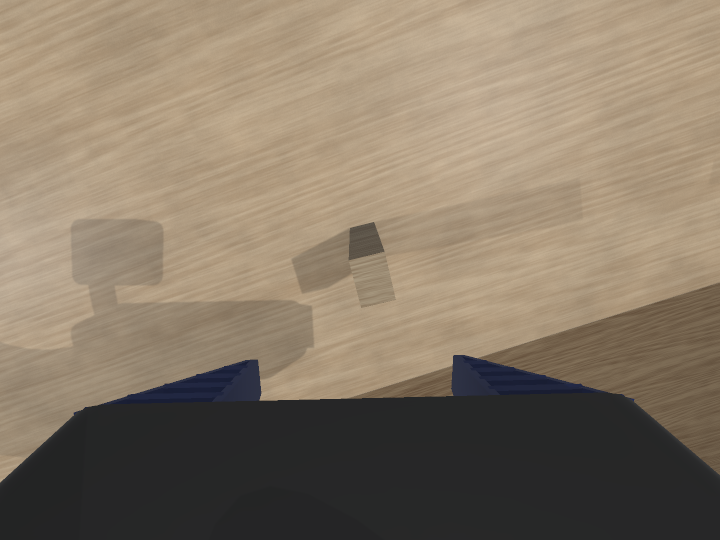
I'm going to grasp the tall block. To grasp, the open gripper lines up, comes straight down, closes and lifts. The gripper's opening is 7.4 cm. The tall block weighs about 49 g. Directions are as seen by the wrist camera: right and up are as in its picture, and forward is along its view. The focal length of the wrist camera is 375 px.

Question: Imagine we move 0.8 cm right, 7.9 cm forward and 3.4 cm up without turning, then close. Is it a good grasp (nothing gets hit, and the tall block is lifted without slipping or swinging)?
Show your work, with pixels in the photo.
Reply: Open fingertips: [308, 280] and [432, 278]
Their height above the table: 12.0 cm
Way in: clear.
Between the pads: nothing. They close 0.6 cm short of it.
Answer: No.
